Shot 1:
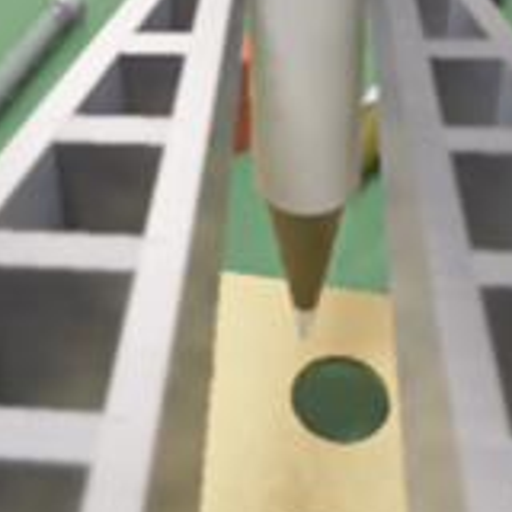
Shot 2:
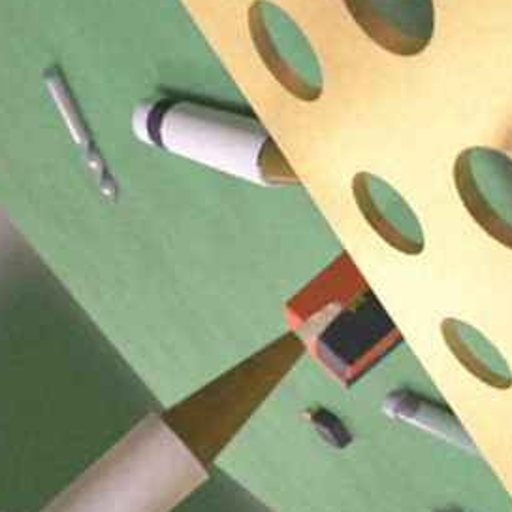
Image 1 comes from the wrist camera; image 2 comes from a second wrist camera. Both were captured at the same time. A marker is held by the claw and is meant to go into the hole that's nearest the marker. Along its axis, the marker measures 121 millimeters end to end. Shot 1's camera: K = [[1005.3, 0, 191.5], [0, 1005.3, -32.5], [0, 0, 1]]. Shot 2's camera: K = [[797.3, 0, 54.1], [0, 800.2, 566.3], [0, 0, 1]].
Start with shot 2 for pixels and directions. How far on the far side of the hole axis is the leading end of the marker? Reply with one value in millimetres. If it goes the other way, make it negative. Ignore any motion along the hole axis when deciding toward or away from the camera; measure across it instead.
1.7

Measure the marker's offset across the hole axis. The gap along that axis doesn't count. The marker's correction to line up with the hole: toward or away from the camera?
Toward
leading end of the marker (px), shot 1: [304, 336]
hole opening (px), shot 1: [340, 397]
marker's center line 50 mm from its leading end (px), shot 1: [306, 89]
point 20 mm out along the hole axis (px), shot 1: [343, 316]
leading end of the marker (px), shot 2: [338, 304]
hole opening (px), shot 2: [387, 214]
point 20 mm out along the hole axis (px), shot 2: [289, 301]
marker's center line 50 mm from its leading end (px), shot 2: [113, 502]
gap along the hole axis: 14.0 mm
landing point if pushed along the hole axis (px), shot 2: [406, 244]
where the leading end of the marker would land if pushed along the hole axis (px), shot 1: [303, 392]
